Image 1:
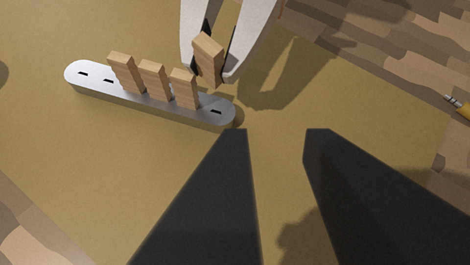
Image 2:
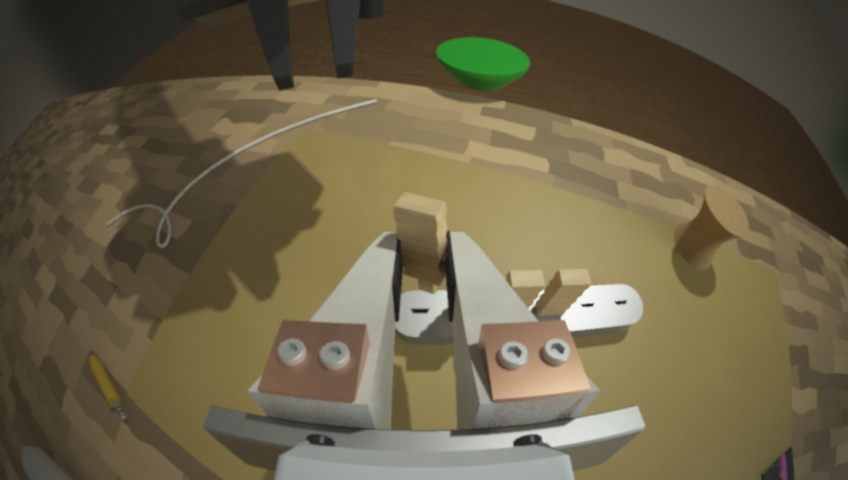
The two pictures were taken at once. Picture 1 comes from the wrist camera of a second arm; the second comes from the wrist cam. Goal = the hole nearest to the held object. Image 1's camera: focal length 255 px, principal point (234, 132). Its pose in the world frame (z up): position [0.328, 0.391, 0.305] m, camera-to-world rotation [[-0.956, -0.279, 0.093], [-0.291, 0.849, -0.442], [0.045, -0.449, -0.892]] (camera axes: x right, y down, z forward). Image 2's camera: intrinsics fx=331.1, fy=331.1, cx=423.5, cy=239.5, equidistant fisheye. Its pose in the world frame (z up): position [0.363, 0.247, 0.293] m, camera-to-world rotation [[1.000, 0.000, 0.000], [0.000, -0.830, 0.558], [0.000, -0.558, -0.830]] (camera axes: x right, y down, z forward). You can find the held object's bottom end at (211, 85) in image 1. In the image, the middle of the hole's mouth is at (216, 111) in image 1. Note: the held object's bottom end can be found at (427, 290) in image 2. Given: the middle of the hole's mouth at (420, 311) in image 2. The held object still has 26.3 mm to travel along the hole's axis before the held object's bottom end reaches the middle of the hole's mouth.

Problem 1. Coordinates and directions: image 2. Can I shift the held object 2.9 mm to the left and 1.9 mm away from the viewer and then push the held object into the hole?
Not yet. Tilt the held object's tail end 3 degrees to the right and 11 degrees toward the viewer, pivoting on its tip. Roll it 24 degrees anticlockwise, as seen from its tail end. Then make that move, and slide it straight in.
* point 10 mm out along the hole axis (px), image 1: (215, 103)
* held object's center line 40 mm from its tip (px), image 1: (208, 47)
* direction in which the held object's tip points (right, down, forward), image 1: [-0.04, 0.27, 0.96]
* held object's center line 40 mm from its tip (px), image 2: (420, 210)
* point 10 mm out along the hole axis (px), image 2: (419, 302)
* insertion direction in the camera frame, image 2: [0.00, 0.56, 0.83]
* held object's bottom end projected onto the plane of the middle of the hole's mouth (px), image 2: (426, 314)
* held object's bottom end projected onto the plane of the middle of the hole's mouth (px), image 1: (213, 108)
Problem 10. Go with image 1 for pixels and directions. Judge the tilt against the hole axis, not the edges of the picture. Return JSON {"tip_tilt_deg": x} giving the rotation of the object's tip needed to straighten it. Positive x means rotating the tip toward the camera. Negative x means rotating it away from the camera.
{"tip_tilt_deg": 11}
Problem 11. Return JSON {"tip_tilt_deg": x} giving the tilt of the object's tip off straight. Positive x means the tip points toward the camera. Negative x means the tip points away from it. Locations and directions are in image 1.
{"tip_tilt_deg": -11}
